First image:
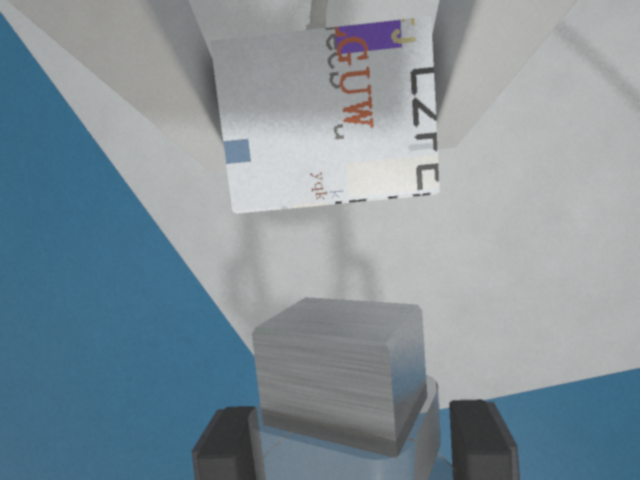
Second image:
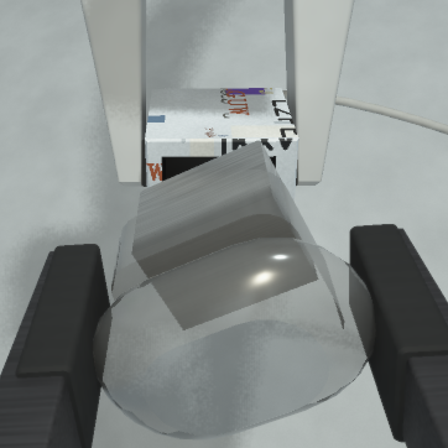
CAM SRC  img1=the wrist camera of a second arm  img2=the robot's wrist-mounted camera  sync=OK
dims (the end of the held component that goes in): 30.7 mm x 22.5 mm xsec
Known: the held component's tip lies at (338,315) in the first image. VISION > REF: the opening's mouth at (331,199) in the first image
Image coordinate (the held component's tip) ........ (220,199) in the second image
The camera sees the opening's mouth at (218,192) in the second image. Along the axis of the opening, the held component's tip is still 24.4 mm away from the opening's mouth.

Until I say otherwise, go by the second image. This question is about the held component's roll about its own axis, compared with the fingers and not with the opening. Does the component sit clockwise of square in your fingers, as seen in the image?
No
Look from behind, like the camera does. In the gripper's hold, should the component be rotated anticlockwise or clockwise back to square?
It should be rotated clockwise by 22 degrees.
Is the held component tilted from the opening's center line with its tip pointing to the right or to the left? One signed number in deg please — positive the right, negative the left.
0
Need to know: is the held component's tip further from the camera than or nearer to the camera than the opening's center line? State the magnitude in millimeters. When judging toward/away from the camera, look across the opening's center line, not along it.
14.8 mm nearer
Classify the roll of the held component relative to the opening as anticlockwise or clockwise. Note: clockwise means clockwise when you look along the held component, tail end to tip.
Anticlockwise
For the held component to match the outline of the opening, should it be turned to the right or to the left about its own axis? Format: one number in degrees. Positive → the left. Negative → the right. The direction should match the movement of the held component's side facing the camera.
-27
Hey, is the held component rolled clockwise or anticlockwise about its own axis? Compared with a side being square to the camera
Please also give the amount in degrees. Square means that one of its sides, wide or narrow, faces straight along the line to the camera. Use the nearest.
22° anticlockwise
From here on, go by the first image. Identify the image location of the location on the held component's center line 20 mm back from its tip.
(346,400)
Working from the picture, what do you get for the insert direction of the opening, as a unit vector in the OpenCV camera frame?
[-0.10, -0.98, -0.16]
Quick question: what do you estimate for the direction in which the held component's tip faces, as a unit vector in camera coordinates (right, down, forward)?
[-0.10, -0.98, -0.16]
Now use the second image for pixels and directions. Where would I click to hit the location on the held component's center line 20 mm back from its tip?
(224,257)
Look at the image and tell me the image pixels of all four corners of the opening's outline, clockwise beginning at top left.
(161,156), (276,156), (272,226), (163,226)
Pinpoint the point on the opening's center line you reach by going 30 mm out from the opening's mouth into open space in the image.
(223,266)
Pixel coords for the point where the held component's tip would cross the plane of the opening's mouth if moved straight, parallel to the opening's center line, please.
(216,147)
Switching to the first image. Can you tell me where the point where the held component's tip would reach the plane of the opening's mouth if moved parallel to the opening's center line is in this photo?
(328,204)
